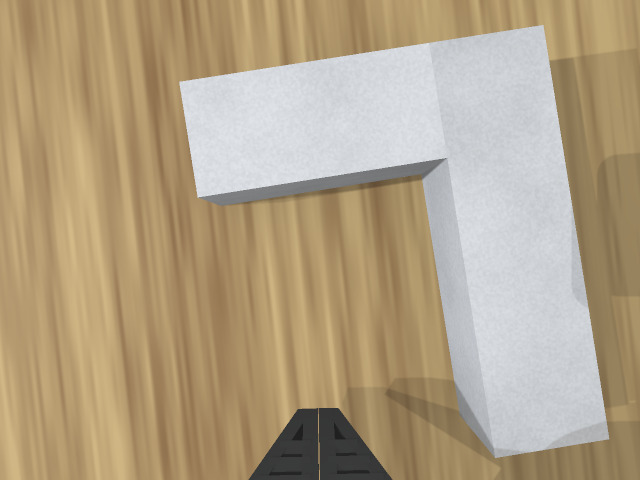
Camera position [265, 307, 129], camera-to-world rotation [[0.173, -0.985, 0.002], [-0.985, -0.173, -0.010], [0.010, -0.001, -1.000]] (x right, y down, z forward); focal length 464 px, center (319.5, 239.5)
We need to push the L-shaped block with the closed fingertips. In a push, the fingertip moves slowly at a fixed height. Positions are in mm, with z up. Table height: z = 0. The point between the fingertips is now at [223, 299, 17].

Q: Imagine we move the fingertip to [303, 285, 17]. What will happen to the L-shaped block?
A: It slides, and turns clockwise by about 10° (seen from above).

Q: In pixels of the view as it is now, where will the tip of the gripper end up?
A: [430, 97]

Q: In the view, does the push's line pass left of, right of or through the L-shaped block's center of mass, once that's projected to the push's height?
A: Left of it

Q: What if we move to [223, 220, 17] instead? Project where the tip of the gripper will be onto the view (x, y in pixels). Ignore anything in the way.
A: [636, 470]

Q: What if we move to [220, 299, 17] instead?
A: [315, 429]

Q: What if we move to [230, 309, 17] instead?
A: [279, 378]
